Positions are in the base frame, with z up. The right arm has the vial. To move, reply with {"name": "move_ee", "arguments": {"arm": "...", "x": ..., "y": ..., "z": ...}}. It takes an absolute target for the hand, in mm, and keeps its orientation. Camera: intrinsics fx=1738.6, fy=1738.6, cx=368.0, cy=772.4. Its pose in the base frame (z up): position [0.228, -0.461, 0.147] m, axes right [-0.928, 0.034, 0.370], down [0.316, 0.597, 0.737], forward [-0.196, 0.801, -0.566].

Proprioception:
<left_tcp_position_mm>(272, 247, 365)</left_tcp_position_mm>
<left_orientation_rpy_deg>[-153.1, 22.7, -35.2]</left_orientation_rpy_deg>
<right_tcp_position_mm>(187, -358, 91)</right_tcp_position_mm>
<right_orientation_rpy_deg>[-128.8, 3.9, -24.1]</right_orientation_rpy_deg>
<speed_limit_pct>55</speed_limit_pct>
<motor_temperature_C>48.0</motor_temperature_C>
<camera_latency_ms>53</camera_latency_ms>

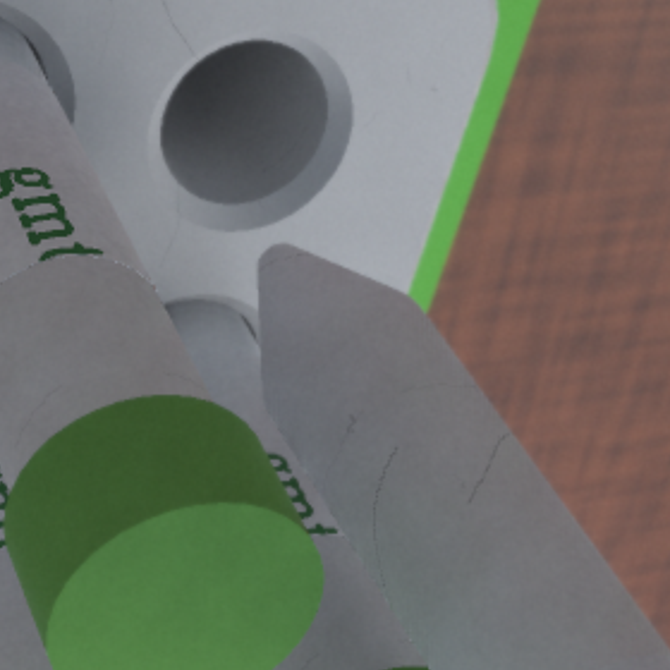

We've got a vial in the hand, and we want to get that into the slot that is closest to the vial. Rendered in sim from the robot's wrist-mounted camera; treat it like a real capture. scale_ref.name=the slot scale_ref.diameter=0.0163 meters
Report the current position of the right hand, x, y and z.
(187, -358, 91)
